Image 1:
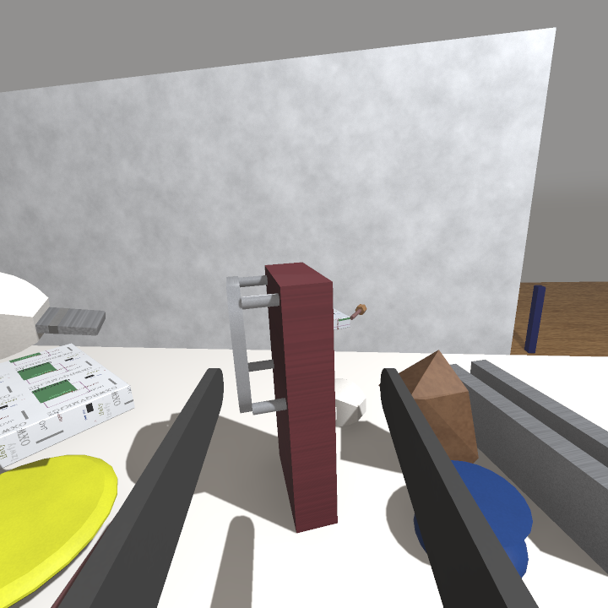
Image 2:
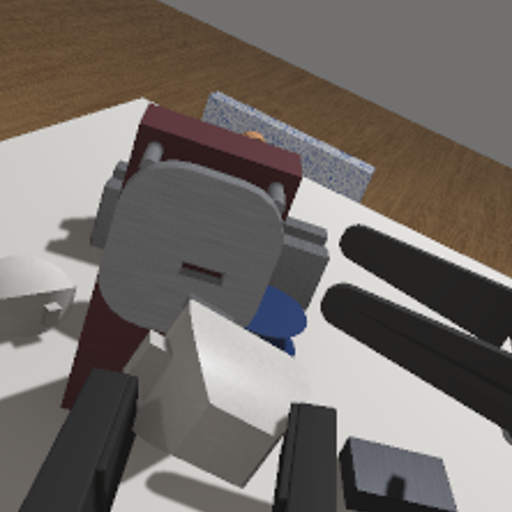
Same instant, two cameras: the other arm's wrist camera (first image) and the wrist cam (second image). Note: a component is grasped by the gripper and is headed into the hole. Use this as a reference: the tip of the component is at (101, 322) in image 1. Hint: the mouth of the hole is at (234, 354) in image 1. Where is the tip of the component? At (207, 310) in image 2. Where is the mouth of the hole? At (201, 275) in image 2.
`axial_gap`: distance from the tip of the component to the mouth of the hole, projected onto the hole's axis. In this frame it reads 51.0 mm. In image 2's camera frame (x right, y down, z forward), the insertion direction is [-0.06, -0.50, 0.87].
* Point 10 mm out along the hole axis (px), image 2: (199, 292)
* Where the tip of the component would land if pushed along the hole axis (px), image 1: (229, 309)

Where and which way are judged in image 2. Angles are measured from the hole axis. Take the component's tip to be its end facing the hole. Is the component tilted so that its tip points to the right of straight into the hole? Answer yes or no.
no

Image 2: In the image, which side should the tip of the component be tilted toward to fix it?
Right
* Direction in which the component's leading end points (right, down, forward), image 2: [-0.20, -0.33, 0.92]

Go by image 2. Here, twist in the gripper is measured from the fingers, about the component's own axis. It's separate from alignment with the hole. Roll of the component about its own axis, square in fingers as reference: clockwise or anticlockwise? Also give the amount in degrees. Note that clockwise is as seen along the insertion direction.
26° clockwise

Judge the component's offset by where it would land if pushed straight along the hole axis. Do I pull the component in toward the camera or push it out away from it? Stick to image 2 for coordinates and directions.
Push it out away from the camera, 21.0 mm.
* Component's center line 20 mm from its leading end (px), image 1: (42, 319)
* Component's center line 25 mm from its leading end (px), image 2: (213, 356)
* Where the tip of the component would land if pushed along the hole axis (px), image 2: (220, 218)

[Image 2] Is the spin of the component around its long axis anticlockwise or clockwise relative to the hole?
Clockwise
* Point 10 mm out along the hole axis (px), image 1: (211, 357)

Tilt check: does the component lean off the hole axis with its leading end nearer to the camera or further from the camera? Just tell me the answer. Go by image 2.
Further

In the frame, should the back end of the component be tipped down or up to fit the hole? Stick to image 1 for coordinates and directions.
down

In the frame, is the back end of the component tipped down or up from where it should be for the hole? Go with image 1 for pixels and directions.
up

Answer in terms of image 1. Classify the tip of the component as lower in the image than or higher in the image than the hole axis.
Higher

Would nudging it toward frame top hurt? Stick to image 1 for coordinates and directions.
Yes

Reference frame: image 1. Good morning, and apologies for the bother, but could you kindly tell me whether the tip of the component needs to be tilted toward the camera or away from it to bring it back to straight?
Toward

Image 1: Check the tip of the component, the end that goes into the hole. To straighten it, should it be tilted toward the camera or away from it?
Toward the camera
